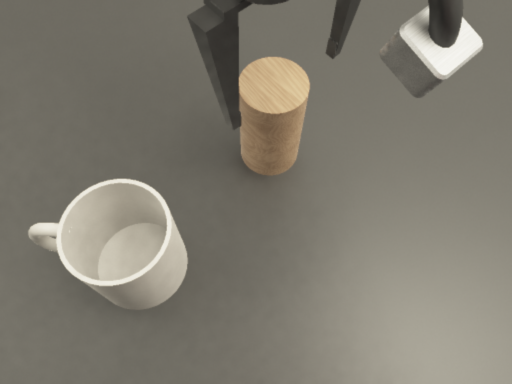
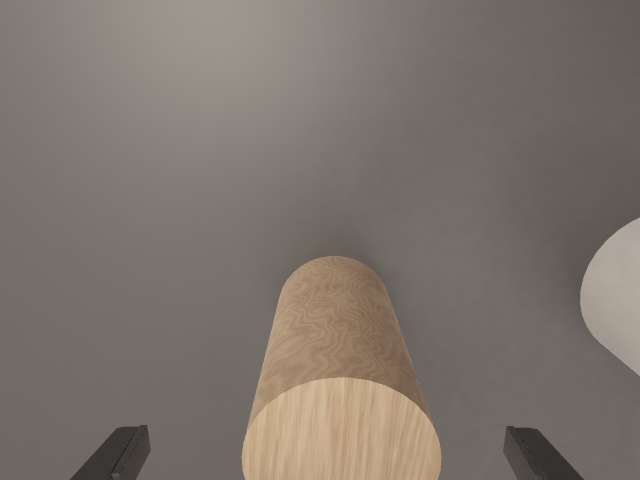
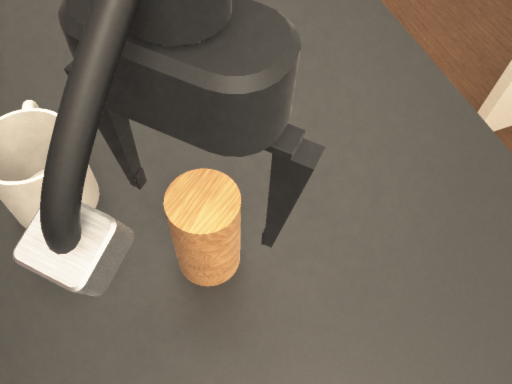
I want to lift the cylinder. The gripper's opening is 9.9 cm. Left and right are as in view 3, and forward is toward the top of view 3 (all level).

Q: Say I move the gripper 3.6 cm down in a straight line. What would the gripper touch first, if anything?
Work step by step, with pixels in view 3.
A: Path of the gripper's tip: [201, 211] to [204, 234]
Height above the table: 10.1 cm to 6.4 cm
Nothing is in the way.
Answer: Nothing
